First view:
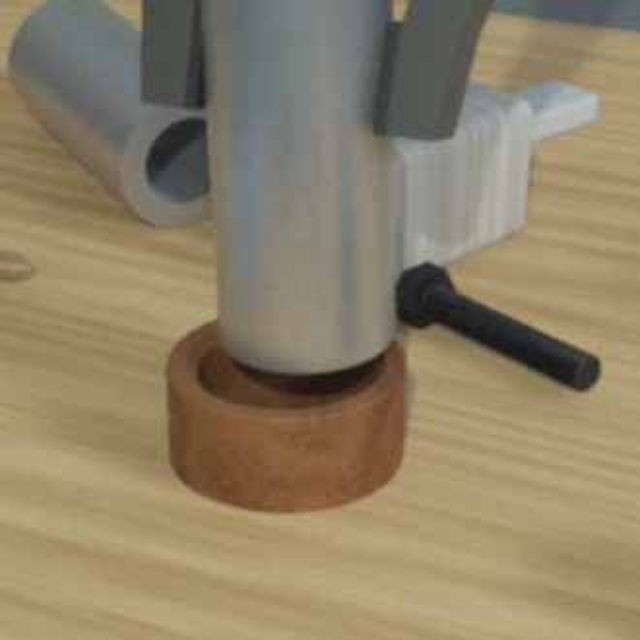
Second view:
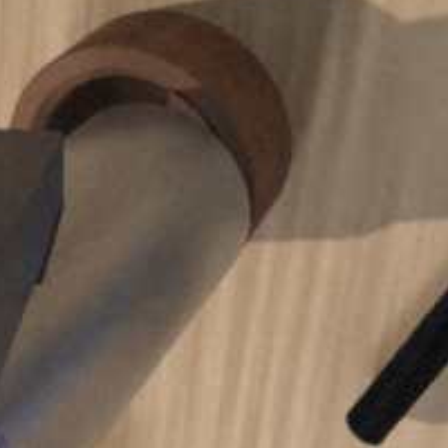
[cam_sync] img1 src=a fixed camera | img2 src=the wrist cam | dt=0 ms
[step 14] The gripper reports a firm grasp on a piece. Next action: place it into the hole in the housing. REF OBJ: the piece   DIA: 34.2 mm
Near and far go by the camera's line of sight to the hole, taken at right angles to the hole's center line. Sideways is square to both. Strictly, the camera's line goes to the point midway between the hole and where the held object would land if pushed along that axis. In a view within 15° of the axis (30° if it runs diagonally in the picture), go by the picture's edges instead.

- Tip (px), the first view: (306, 332)
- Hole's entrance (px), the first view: (285, 360)
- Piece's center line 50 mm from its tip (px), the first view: (299, 87)
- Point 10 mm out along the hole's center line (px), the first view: (285, 314)
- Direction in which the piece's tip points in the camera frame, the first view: [0.10, 0.83, 0.54]
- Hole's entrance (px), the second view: (126, 174)
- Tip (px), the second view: (151, 199)
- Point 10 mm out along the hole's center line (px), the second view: (102, 198)
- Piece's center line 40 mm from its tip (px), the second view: (43, 310)
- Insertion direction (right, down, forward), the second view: [0.42, -0.31, 0.85]
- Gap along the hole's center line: 0.0036 m
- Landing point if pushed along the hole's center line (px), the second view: (159, 190)
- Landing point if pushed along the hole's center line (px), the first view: (306, 348)
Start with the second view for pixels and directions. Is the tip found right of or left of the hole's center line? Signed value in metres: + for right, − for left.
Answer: 0.0060
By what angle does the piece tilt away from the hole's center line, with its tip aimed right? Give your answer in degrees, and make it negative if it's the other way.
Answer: 1
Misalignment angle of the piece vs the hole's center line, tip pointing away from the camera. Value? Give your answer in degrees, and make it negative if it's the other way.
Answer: 2
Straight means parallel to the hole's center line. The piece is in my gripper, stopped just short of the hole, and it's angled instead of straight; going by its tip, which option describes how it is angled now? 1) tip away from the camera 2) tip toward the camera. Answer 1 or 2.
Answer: 1
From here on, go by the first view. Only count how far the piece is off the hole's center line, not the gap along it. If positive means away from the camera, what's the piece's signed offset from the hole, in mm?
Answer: +5.1 mm
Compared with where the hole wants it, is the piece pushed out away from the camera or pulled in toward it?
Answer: Pushed out
